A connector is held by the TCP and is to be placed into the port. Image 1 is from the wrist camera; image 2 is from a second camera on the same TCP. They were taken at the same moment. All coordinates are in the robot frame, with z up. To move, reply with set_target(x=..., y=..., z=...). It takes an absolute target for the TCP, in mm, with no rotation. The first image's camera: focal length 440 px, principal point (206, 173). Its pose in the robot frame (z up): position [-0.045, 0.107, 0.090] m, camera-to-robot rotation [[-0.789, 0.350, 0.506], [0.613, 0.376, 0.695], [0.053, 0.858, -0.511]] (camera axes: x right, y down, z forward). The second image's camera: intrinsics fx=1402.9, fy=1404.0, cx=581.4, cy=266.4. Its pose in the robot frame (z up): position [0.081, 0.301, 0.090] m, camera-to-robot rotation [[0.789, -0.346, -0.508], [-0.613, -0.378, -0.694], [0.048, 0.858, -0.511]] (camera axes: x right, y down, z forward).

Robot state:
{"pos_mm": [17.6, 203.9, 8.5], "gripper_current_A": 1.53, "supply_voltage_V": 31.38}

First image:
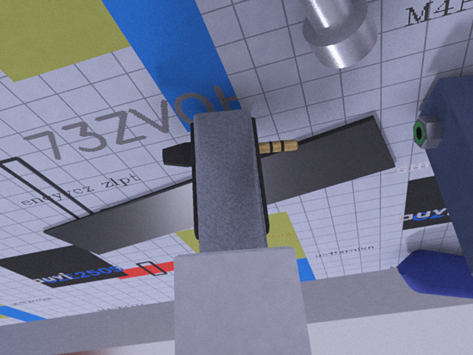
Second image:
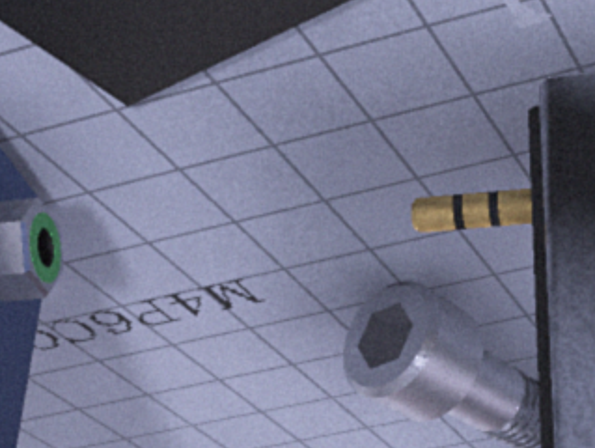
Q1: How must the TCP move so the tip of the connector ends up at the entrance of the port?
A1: set_target(x=-13.8, y=224.2, z=8.5)

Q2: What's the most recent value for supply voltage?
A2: 31.38 V
